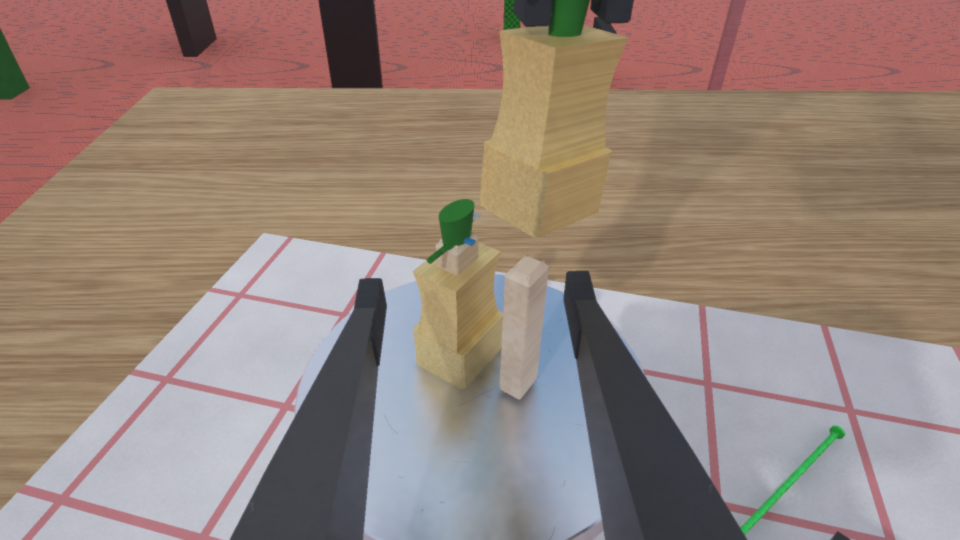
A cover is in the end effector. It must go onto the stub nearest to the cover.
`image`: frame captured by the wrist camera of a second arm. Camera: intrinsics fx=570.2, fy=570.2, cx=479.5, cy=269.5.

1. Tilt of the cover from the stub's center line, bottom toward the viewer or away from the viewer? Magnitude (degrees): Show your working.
Bottom at (539, 208)
30 mm back along its center line: (558, 80)
If it were straight, that would be at (550, 84)
The difference has a component of 5.0 px away from the viewer
At about 1.79 px/mm, that's 5.0 / 1.79 = 2.8 mm
Its upper end leans asin(2.8 / 30) = 5° that way, so its bottom points toward the viewer
Answer: 5° toward
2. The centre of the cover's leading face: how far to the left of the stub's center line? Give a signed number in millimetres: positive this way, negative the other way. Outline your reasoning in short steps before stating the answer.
Bottom at (539, 208), stub at (527, 265)
Gap along the axis ≈ 17.6 mm
Pushed straight on, it lands at (533, 266)
Its miss has a component of 6.2 px to the right
Scale that way ≈ 3.91 px/mm
Offset = 6.2 / 3.91 = 1.6 mm
Answer: -1.6
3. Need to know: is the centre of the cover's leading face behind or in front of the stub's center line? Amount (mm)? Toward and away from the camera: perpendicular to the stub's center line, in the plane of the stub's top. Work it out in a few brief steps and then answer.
Bottom at (539, 208), stub at (527, 265)
Gap along the axis ≈ 17.6 mm
Pushed straight on, it lands at (533, 266)
Its miss has a component of 0.3 px toward the viewer
Scale that way ≈ 2.42 px/mm
Offset = 0.3 / 2.42 = 0.1 mm
Answer: 0.1 mm in front
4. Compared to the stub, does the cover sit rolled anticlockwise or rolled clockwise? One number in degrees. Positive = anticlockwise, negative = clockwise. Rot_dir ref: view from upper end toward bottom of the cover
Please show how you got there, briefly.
Across its bottom, its midline runs from (510, 192) to (569, 225)
Matched to the stub, that would run from (504, 195) to (575, 222)
So it's rolled about 14° clockwise
Answer: -14
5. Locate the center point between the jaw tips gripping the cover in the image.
(570, 18)
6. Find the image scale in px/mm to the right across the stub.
3.9
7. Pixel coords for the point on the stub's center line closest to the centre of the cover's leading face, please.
(532, 207)
